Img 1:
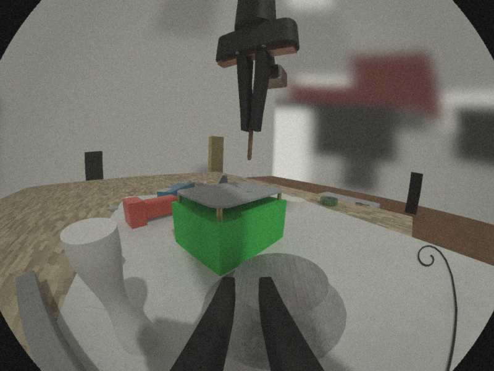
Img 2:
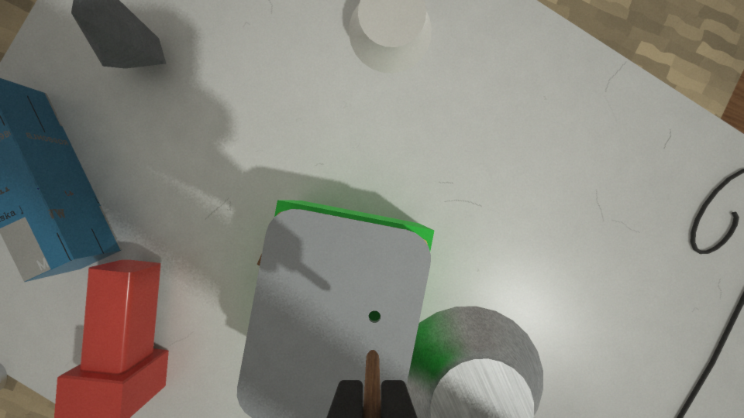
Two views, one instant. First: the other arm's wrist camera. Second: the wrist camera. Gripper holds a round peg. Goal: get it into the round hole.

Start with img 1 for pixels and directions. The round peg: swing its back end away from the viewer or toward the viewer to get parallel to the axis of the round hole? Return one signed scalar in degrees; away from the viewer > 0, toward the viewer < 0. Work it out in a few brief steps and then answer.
If it were straight, the round peg would be seen about 88° from end-on
It's seen about 92° from end-on
Its back end leans 92 - 88 = 4° away from the viewer, so its leading end points toward the viewer
Final answer: -4
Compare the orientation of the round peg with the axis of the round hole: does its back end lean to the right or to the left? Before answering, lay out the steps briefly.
Leading end at (249, 160)
30 mm back along its center line: (250, 132)
If it were straight, that would be at (250, 132)
The difference has a component of 0.8 px to the right
At about 0.93 px/mm, that's 0.8 / 0.93 = 0.9 mm
Its back end leans asin(0.9 / 30) = 2° that way, so its leading end points to the left
Final answer: Right
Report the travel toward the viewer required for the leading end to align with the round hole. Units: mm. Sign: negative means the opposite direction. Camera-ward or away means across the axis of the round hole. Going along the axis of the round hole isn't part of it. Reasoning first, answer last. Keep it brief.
Img 1: leading end at (249, 160), round hole at (249, 191)
Img 2: leading end at (372, 354), round hole at (374, 316)
Let g be the gap along the axis, d the offset away from img 1's camera, and s the offset to the right in img 1
s ≈ -0.9 mm
In img 1 it looks 33.9 mm out along the axis: 0.98 g + 0.22 d = 33.9
In img 2 it looks 12.9 mm out along the axis: 0.37 g - 0.82 d - 0.43 s = 12.9
Solving: g = 34.5 mm, d = 0.3 mm
Final answer: 0.3
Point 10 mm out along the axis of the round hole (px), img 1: (249, 182)
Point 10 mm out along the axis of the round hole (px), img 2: (374, 325)
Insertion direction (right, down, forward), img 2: [0.00, -0.02, 1.00]
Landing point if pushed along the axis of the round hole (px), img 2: (372, 316)
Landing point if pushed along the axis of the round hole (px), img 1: (248, 191)
